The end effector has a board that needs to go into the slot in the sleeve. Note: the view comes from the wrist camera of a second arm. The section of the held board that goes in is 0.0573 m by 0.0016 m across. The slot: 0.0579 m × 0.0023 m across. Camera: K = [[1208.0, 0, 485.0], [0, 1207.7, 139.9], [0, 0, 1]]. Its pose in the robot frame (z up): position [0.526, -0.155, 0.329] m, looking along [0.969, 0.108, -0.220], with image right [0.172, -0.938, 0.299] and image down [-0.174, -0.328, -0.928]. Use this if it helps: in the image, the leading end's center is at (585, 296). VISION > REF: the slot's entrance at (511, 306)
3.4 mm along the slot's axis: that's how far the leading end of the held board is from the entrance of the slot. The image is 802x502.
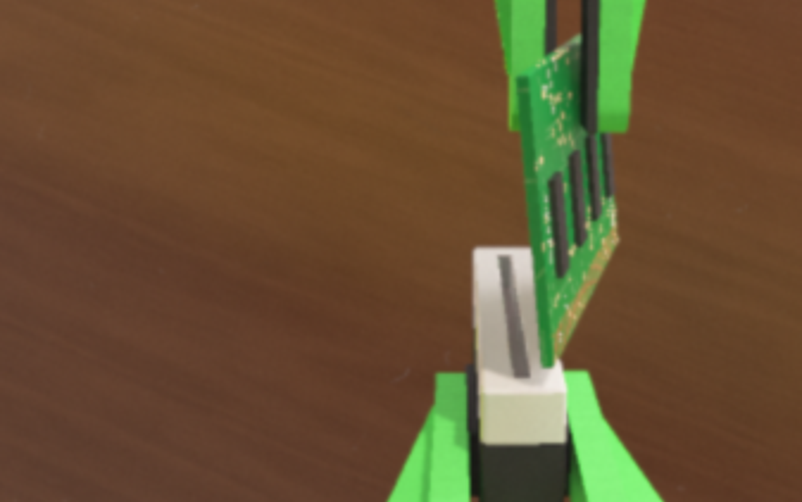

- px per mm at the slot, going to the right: 6.6
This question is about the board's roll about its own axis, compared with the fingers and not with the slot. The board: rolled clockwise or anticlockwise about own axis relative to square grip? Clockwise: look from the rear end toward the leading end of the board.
clockwise
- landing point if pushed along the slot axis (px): (584, 319)
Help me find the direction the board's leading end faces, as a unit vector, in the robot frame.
[0.01, -0.39, -0.92]
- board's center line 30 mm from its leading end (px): (568, 93)
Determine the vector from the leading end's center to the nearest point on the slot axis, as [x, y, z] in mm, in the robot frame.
[3.8, 10.9, -3.4]
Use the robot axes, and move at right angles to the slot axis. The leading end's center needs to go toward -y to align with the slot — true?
no
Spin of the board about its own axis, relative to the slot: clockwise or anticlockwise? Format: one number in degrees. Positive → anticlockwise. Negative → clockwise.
-15
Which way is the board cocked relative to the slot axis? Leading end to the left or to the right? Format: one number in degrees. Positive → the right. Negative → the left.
+6
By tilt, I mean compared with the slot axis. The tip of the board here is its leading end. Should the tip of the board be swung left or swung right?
It should be swung left.
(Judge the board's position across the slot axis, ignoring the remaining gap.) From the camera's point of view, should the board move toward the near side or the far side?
Toward the far side.
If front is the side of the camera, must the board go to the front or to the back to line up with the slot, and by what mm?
To the back, 5 mm.
